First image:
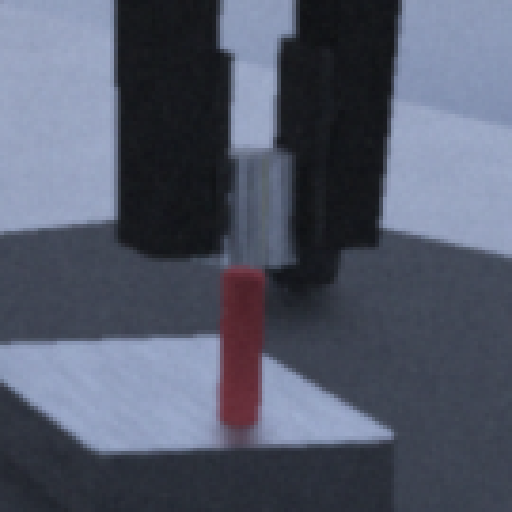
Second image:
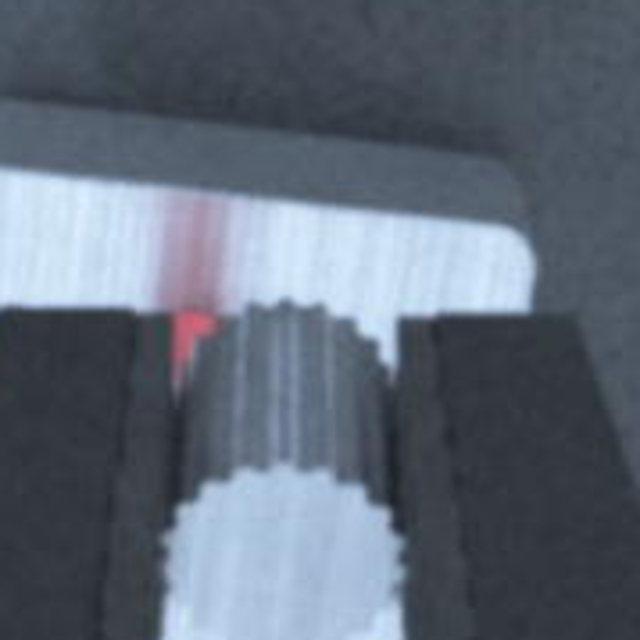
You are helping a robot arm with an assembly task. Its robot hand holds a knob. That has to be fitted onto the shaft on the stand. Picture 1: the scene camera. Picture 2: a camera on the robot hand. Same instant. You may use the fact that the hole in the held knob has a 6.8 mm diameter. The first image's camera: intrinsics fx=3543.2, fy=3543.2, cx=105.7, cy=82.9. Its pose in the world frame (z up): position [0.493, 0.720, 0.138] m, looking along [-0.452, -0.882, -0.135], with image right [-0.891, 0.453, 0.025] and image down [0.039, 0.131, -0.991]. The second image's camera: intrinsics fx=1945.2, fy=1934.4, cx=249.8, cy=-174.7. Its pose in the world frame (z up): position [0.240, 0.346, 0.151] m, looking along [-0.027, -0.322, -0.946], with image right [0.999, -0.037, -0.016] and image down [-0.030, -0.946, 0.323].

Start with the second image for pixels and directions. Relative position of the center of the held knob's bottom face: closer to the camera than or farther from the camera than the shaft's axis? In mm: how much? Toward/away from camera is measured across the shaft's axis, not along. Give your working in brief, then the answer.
The second image: leading end at (285, 388), shaft at (171, 534)
The first image: leading end at (244, 261), shaft at (243, 270)
Let g be the gap along the axis, d the offset away from the second image's camera, and s the offset to the right in the second image
s ≈ 7.3 mm
In the second image it looks -9.6 mm out along the axis: 0.63 g + 0.78 d - 0.03 s = -9.6
In the first image it looks 1.4 mm out along the axis: 0.98 g + 0.17 d - 0.08 s = 1.4
Solving: g = 4.8 mm, d = -15.9 mm
Answer: 15.9 mm closer
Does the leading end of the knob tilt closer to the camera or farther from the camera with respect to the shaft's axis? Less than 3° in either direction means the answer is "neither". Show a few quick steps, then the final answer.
If it were straight, the knob would be seen about 35° from end-on
It's seen about 37° from end-on
Its rear end leans 37 - 35 = 2° farther from the camera, so its leading end points closer to the camera
Answer: neither
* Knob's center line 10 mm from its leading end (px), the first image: (246, 194)
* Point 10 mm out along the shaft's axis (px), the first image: (245, 206)
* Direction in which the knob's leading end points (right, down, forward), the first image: [-0.02, 1.00, 0.09]
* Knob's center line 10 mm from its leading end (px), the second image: (284, 491)
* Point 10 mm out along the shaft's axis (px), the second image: (163, 635)
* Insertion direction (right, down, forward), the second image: [0.02, -0.32, 0.95]
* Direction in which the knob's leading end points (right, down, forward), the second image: [0.03, -0.36, 0.93]
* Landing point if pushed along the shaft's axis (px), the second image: (285, 347)
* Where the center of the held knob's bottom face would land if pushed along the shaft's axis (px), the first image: (243, 292)
